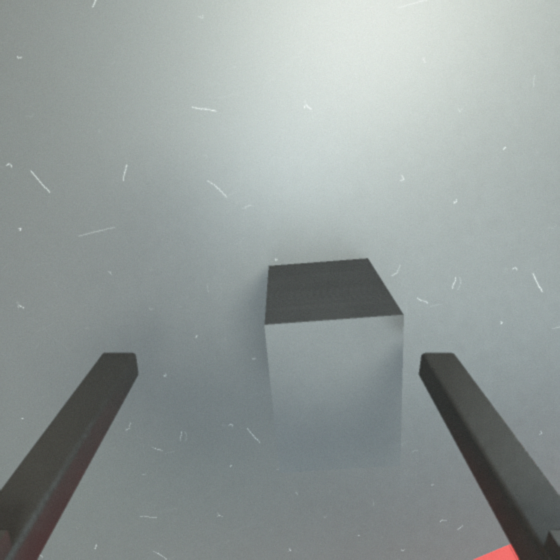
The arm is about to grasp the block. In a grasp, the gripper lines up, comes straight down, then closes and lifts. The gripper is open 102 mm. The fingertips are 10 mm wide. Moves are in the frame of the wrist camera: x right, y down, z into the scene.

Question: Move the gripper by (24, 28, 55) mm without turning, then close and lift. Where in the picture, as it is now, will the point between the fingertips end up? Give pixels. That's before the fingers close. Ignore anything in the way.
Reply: (327, 398)

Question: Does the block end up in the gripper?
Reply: Yes
